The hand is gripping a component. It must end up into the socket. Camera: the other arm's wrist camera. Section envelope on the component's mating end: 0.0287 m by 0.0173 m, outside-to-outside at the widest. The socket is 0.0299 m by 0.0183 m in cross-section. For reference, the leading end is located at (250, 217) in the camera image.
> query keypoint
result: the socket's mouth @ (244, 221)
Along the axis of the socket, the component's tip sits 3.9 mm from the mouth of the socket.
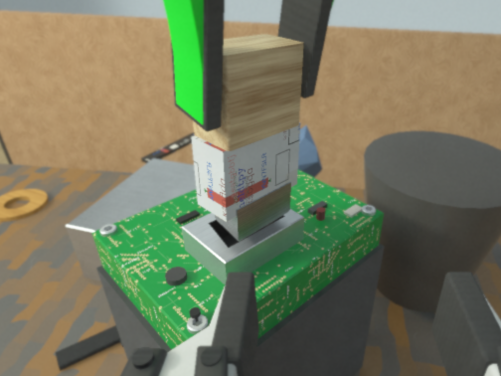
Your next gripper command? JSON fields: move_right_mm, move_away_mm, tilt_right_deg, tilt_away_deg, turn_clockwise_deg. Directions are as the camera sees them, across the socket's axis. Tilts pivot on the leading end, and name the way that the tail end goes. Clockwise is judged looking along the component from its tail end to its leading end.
{"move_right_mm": -2.6, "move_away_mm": 3.1, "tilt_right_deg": -2, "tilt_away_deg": -1, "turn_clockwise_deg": 4}
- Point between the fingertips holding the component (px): (249, 100)
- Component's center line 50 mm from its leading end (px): (248, 96)
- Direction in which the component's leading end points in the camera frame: [-0.06, 0.86, 0.51]
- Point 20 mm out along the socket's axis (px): (241, 179)
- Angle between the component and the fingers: 12 degrees
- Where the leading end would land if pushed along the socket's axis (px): (250, 225)
